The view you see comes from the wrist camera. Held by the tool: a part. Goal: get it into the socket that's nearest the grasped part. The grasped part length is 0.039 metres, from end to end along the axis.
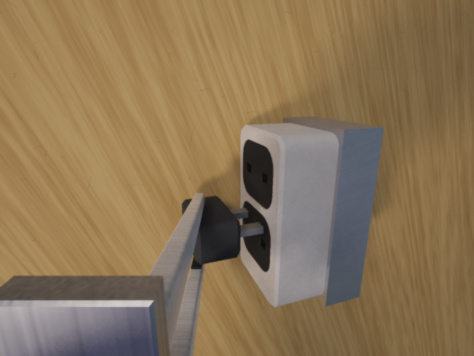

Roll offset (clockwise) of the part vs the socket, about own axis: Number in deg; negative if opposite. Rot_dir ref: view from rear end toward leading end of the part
0

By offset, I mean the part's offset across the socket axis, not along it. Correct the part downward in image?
Yes

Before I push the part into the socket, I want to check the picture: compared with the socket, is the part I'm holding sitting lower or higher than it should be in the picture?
higher

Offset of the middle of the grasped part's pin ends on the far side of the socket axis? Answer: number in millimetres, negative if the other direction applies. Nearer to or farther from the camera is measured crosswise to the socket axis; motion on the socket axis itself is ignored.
-6.4

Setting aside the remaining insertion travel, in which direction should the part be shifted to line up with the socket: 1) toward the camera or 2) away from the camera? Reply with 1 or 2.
2
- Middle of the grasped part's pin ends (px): (254, 219)
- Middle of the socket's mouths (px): (254, 234)
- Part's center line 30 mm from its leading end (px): (204, 227)
